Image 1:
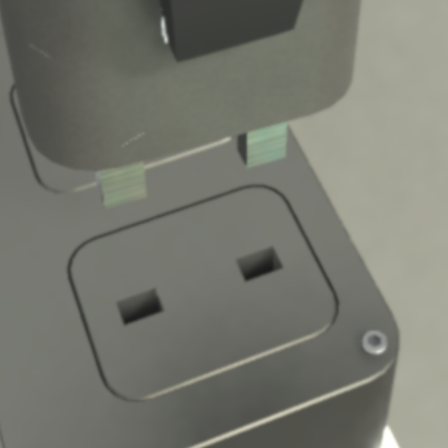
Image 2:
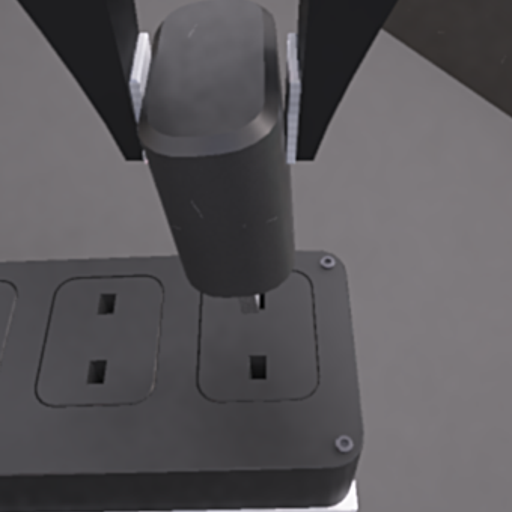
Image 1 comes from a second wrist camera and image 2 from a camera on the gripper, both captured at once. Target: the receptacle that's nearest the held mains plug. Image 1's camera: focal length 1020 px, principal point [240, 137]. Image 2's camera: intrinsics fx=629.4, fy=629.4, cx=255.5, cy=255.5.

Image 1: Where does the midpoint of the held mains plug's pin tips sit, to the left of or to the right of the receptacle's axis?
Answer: right
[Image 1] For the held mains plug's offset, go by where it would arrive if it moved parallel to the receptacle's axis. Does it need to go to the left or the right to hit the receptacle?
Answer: left
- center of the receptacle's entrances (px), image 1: [200, 284]
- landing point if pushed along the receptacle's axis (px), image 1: [207, 282]
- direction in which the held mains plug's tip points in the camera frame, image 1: [0.00, 0.70, 0.72]
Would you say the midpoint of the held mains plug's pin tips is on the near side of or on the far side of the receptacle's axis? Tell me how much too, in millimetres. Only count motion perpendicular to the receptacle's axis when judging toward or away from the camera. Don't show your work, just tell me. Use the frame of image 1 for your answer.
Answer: far side, 0.3 mm
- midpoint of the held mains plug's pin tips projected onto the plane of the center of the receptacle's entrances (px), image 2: [257, 327]
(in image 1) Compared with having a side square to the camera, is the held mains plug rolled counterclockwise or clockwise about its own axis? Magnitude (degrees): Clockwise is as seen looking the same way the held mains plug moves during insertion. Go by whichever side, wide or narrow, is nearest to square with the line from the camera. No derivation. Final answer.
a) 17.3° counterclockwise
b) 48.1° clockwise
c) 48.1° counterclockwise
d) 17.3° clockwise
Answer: a
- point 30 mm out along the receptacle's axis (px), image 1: [185, 182]
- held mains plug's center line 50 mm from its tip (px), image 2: [217, 99]
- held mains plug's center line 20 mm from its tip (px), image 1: [188, 76]
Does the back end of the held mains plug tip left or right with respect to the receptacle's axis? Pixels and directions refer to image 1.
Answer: right
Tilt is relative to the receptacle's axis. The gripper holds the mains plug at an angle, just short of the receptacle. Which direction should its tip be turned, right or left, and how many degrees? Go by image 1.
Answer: Right, 3.3 degrees
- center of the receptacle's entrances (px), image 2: [257, 331]
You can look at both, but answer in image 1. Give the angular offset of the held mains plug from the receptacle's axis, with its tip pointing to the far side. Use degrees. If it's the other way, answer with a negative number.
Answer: -4.9
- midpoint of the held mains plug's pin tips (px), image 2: [250, 266]
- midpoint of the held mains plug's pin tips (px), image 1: [193, 175]
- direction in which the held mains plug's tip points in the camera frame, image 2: [0.12, 0.63, 0.76]
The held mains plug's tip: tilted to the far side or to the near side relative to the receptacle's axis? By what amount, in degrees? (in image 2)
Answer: near side, 4.7°
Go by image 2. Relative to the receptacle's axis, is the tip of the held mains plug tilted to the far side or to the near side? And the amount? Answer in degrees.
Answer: near side, 4.7°
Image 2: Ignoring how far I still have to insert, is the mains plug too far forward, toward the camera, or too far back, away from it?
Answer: It's too far back.
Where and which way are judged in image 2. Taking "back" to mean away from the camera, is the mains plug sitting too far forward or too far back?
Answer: too far back
